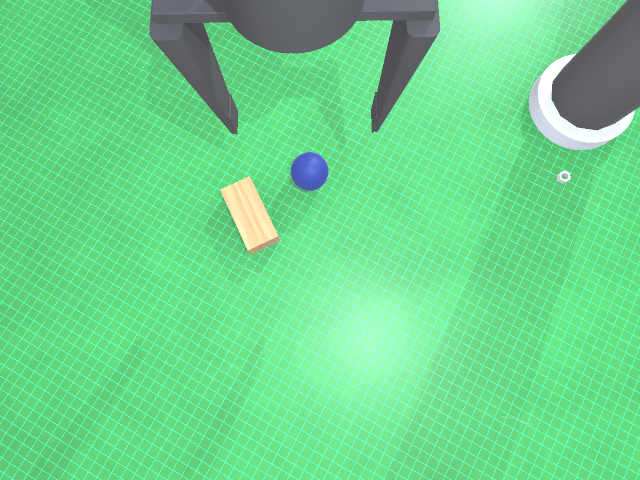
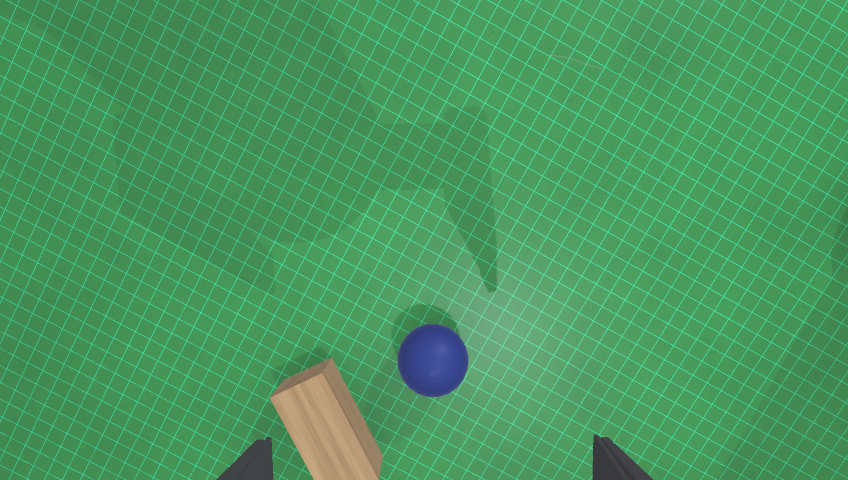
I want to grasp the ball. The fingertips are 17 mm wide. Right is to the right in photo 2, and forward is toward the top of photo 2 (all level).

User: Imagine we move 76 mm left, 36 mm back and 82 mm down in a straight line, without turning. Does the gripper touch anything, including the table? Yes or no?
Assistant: No
